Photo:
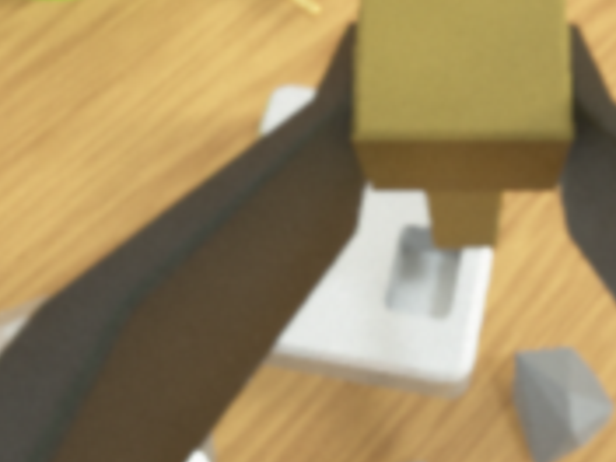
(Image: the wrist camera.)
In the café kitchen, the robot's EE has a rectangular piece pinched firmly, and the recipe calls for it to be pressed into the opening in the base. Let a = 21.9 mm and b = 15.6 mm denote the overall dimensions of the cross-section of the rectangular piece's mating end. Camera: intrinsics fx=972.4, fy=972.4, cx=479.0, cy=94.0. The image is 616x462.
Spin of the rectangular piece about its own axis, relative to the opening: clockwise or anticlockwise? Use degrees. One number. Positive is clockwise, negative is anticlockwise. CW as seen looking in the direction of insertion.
-10

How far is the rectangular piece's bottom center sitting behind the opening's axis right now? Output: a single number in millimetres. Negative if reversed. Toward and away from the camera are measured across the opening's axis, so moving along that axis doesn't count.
+4.2

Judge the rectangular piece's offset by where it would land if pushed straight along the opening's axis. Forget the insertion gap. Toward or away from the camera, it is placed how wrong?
Too far away from the camera

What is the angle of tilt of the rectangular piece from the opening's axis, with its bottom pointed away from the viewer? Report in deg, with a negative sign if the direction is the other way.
+7

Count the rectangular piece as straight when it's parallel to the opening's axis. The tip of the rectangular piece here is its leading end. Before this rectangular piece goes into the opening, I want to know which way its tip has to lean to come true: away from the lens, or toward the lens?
Toward the lens

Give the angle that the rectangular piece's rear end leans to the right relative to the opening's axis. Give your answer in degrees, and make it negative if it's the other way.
-1
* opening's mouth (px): [425, 270]
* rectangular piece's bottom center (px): [465, 204]
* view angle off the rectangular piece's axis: 14°
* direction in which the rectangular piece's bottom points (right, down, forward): [-0.01, 0.35, 0.94]

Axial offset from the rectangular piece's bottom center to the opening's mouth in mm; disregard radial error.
Unclear at this size: probably 23 to 51 mm. A closer look would settle it.
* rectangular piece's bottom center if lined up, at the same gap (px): [420, 223]
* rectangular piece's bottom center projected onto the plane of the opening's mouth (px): [464, 253]
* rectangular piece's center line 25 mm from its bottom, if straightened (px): [466, 162]
